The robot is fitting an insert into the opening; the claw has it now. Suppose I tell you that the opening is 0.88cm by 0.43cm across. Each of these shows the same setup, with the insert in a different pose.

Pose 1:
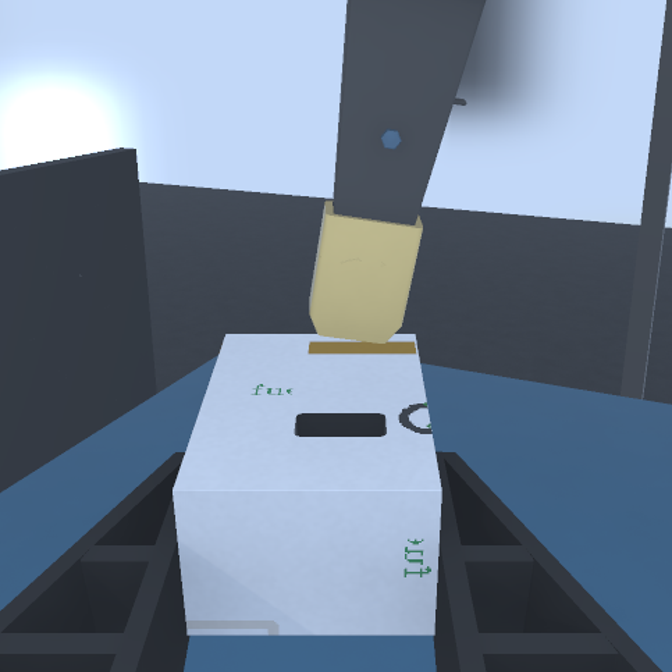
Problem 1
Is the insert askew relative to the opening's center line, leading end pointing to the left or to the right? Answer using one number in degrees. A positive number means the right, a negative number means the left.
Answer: -10

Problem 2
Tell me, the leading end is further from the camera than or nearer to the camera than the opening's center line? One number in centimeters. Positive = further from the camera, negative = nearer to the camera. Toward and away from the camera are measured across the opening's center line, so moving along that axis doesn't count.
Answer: +0.09

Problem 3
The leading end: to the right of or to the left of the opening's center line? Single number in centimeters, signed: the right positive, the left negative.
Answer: +0.10

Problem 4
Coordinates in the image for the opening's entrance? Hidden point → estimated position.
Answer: [340, 424]

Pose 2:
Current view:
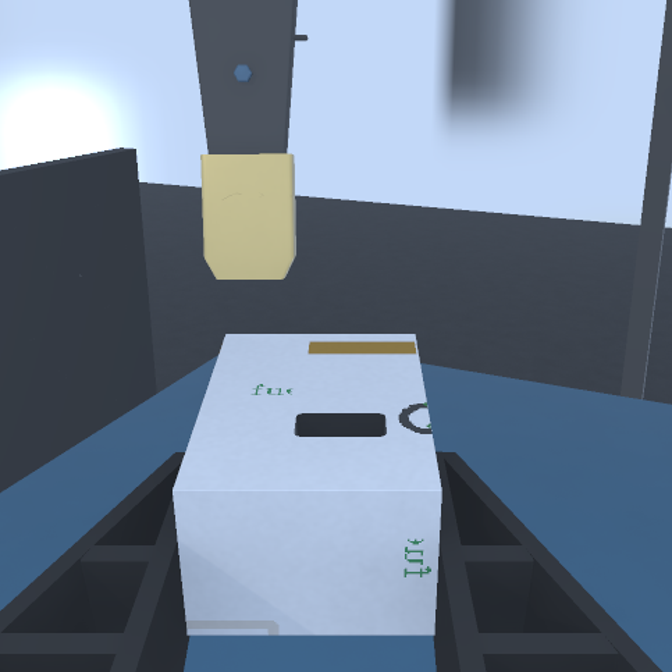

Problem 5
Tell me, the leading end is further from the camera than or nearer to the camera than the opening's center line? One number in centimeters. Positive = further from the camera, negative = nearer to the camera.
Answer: +0.62

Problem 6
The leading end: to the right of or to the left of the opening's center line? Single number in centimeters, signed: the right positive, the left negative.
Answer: -0.81

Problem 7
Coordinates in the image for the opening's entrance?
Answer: [340, 424]

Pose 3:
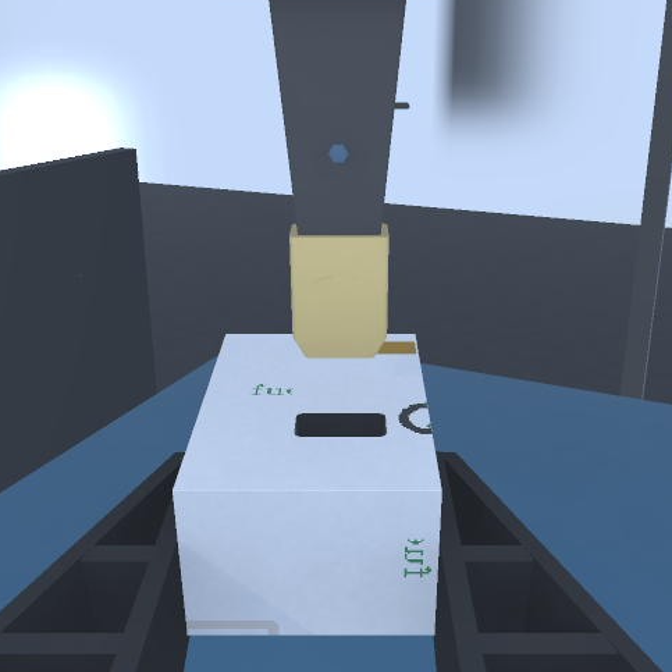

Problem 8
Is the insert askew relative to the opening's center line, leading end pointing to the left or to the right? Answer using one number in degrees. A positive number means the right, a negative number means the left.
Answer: 0

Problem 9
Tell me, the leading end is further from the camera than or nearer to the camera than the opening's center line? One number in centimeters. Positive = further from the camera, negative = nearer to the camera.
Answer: 0.00

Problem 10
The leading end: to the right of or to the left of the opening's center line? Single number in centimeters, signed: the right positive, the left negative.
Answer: 0.00

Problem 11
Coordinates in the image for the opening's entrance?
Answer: [340, 424]

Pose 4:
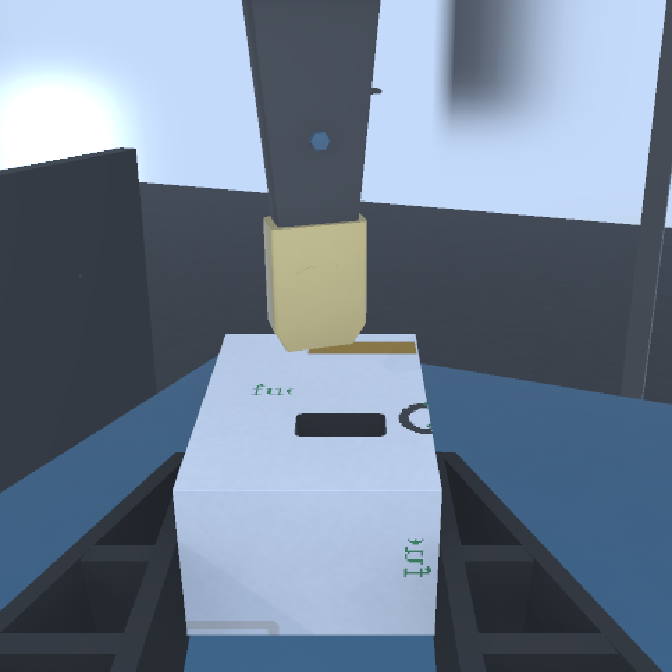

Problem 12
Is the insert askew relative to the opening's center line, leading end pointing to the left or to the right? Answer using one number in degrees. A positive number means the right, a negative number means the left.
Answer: 0

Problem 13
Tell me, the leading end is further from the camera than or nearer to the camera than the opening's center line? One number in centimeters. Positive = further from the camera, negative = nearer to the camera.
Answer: +0.02

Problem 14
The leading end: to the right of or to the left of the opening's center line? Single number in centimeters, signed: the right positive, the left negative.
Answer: -0.21

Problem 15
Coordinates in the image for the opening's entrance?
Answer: [340, 424]

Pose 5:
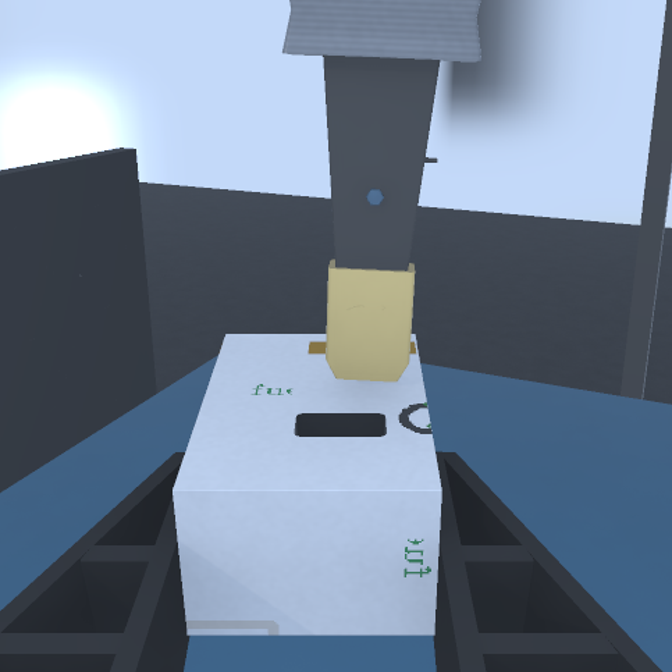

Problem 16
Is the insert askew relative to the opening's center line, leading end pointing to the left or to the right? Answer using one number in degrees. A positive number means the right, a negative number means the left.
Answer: -2

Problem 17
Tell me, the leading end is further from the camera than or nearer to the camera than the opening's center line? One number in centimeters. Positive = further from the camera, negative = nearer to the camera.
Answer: +0.70

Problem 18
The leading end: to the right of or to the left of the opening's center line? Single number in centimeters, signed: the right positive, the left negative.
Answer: +0.26

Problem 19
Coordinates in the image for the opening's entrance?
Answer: [340, 424]
